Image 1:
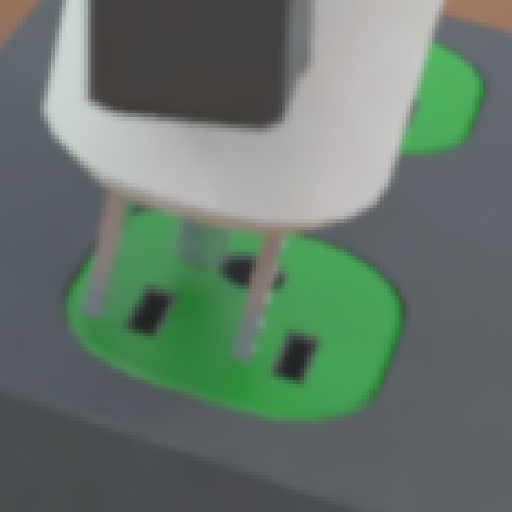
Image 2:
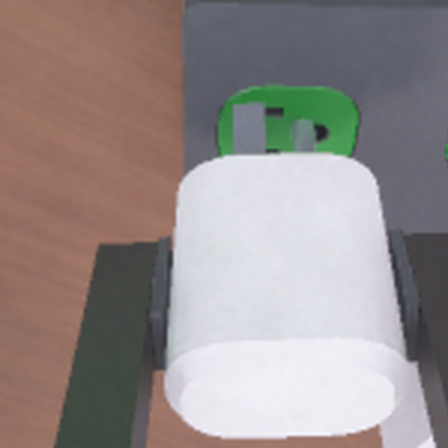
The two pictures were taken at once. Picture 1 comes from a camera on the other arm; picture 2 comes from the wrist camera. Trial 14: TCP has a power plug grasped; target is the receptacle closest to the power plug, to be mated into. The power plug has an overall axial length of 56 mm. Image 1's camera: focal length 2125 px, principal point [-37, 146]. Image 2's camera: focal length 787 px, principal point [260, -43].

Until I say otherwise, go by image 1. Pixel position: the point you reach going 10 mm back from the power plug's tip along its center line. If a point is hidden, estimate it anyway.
[208, 191]

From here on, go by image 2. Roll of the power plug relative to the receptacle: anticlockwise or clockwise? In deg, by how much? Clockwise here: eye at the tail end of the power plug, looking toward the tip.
4° anticlockwise

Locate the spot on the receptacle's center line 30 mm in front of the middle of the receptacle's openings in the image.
[296, 257]

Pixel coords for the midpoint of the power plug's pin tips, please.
[274, 125]

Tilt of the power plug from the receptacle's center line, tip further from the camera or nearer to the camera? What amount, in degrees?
1° nearer

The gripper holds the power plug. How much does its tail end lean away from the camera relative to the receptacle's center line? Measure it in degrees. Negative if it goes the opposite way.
1

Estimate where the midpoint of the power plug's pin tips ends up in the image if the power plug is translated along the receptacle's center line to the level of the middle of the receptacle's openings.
[273, 119]

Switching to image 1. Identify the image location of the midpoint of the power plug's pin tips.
[184, 289]

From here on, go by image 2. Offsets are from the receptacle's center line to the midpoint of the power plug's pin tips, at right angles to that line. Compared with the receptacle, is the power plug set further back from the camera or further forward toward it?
Further forward

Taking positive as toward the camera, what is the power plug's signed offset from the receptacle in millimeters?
+4.6 mm

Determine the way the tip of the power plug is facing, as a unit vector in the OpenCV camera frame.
[-0.02, -0.59, 0.81]

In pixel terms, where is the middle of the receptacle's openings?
[287, 133]

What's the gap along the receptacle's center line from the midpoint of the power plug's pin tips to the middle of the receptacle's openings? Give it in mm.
1.8 mm

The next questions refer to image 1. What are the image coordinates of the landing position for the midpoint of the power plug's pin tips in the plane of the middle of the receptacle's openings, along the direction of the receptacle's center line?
[180, 307]

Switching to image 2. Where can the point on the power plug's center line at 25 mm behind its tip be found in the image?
[279, 229]

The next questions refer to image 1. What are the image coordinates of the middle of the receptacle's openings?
[237, 303]

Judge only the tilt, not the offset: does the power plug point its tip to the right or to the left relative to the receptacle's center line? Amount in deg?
1° left
